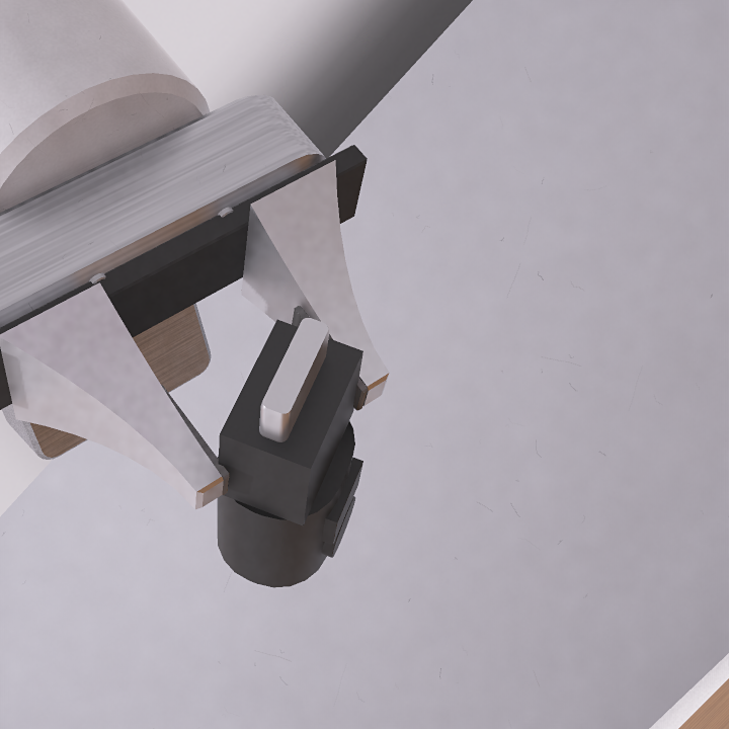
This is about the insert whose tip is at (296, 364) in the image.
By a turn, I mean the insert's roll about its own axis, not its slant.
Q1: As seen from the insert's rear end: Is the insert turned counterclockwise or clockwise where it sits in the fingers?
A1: Clockwise
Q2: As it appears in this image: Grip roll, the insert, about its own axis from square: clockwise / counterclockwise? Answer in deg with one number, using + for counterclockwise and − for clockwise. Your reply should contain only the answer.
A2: 32
